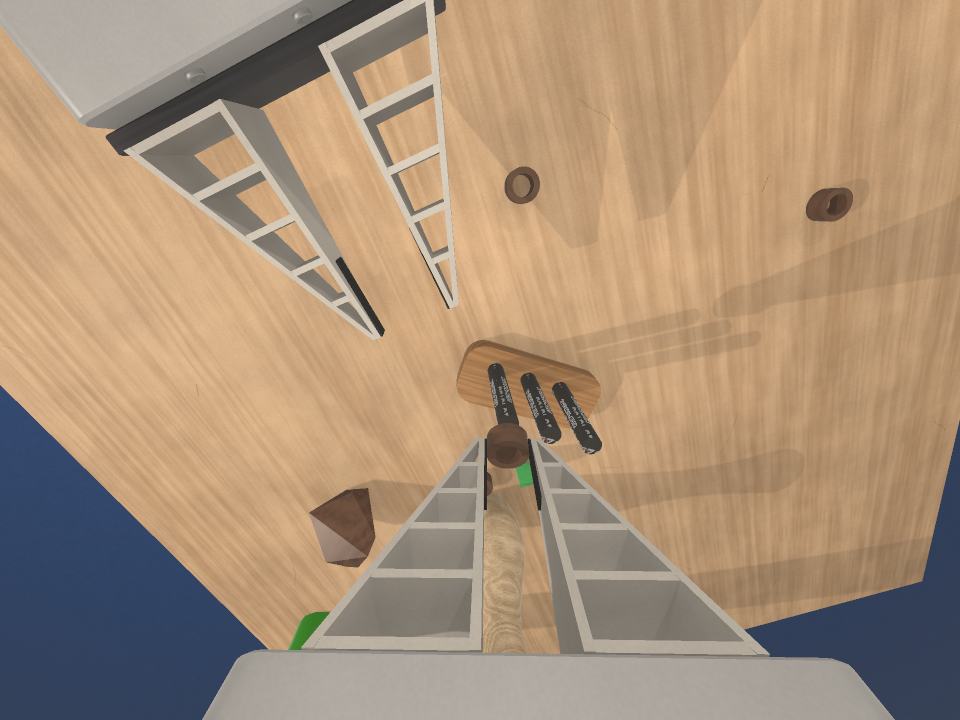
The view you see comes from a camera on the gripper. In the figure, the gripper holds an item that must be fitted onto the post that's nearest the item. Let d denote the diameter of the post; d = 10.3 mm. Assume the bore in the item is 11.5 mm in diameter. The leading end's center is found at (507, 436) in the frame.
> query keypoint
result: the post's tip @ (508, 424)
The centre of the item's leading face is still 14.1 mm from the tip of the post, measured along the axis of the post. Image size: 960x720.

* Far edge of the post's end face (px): (510, 433)
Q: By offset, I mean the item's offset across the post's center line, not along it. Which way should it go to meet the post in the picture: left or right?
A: Right
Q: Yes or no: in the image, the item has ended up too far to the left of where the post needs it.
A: Yes
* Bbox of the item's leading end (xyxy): [487, 422, 527, 450]
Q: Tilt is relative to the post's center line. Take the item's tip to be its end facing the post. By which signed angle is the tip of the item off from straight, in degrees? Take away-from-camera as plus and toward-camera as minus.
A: -12°
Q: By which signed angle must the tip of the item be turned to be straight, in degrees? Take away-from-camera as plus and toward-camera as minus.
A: +12°
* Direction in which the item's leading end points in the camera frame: [0.02, -0.59, 0.81]
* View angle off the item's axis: 48°
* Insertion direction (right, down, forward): [-0.06, -0.39, 0.92]
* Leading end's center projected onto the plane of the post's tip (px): (503, 419)
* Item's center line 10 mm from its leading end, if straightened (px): (510, 450)
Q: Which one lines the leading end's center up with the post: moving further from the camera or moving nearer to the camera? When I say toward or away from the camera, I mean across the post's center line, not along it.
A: Further
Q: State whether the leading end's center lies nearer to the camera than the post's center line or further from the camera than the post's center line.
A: Nearer
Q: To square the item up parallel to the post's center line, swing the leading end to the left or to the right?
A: Left
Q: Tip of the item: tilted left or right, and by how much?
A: Right by 7°
